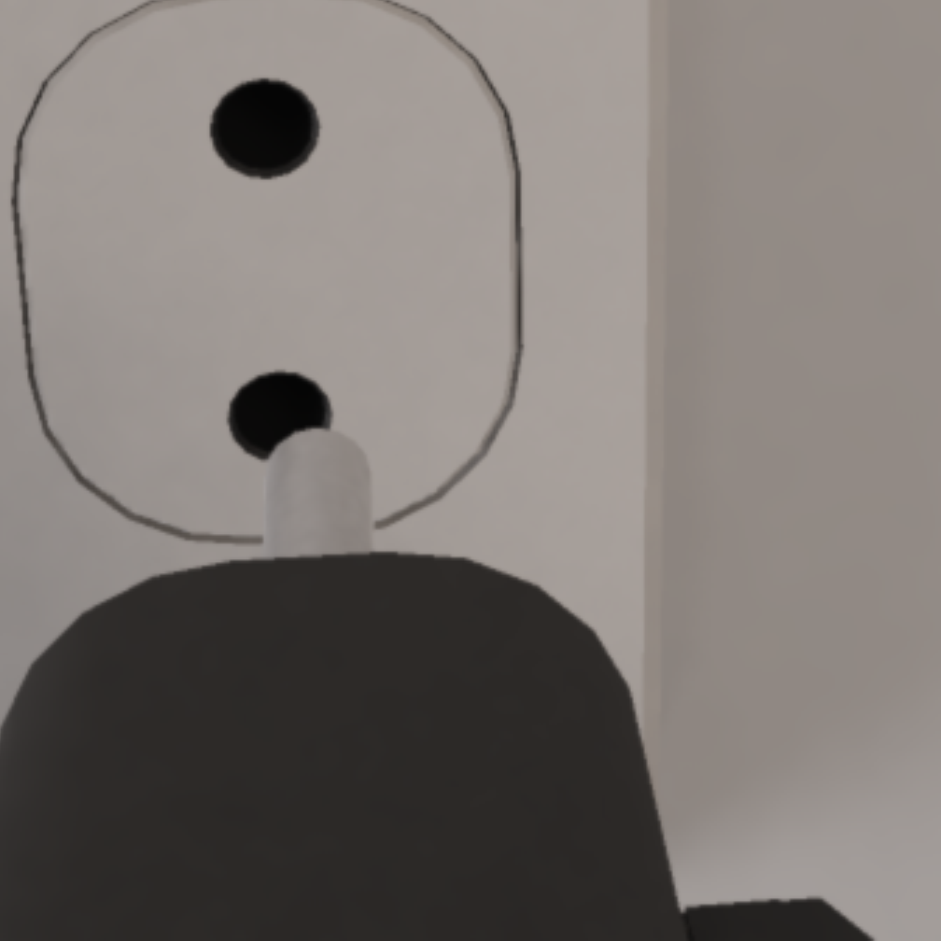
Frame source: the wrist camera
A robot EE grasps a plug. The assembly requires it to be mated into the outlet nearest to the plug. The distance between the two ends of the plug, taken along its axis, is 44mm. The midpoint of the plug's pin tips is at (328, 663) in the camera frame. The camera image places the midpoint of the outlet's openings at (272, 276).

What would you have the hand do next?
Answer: Move the plug 2.3 mm left. Then slide it straight in.
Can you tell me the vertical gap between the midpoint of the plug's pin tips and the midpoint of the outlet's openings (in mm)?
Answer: 34.6
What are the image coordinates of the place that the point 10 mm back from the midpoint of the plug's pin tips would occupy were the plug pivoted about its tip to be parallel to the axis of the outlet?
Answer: (335, 835)
